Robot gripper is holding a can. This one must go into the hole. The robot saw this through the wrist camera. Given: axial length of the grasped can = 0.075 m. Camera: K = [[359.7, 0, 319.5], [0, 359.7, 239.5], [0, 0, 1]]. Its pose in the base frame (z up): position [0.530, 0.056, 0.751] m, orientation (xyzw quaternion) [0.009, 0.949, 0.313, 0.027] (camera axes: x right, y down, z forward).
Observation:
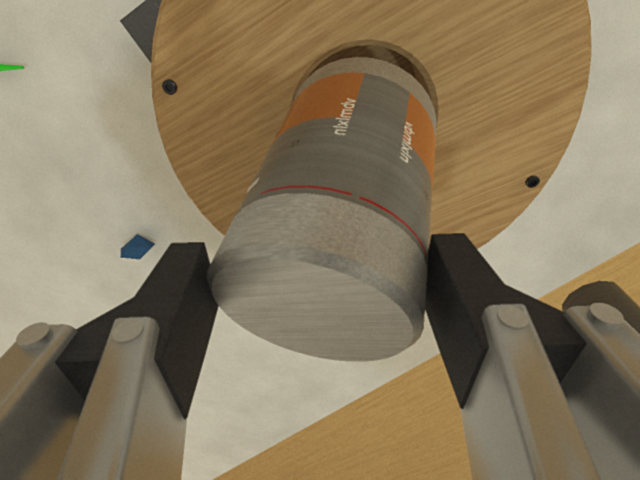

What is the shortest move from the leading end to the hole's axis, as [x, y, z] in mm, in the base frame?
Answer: [-0.9, 1.8, 0.0]

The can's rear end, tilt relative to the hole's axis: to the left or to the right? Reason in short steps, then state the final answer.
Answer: Leading end at [361, 127]
50 mm back along its center line: [332, 234]
If it were straight, that would be at [372, 198]
The difference has a component of 46.7 px to the left
At about 3.93 px/mm, that's 46.7 / 3.93 = 11.9 mm
Its rear end leans asin(11.9 / 50) = 14° that way, so its leading end points to the right
Final answer: Left

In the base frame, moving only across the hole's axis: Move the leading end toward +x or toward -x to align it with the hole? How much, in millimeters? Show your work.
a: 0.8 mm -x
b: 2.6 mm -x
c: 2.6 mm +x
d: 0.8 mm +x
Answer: Move to the right ≈ 0.5 mm, along [-0.98, -0.18, 0.00]
Move further from the camera ≈ 1.9 mm, along [-0.18, 0.98, 0.00]
x: 0.5 × -0.98 + 1.9 × -0.18 = -0.8 mm
Final answer: a

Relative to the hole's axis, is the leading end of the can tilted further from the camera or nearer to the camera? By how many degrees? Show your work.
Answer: Leading end at [361, 127]
50 mm back along its center line: [332, 234]
If it were straight, that would be at [372, 198]
The difference has a component of 35.9 px further from the camera
At about 3.3 px/mm, that's 35.9 / 3.3 = 10.9 mm
Its rear end leans asin(10.9 / 50) = 13° that way, so its leading end points nearer to the camera
Final answer: 13 deg nearer

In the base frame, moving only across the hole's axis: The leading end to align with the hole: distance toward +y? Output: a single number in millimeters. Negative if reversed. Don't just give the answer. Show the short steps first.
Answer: Move to the right ≈ 0.5 mm, along [-0.98, -0.18, 0.00]
Move further from the camera ≈ 1.9 mm, along [-0.18, 0.98, 0.00]
y: 0.5 × -0.18 + 1.9 × 0.98 = 1.8 mm
Final answer: 1.8

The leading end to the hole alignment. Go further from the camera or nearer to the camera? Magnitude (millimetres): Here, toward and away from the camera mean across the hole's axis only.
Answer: 1.9 mm further

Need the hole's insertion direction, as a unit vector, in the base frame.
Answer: [0.00, 0.00, -1.00]

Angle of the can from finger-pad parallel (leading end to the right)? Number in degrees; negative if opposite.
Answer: 15
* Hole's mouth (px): [362, 122]
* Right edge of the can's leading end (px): [430, 123]
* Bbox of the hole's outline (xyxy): [295, 46, 432, 184]
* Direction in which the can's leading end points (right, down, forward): [0.23, -0.77, 0.60]
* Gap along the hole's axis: 9.7 mm
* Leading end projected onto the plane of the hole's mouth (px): [360, 118]
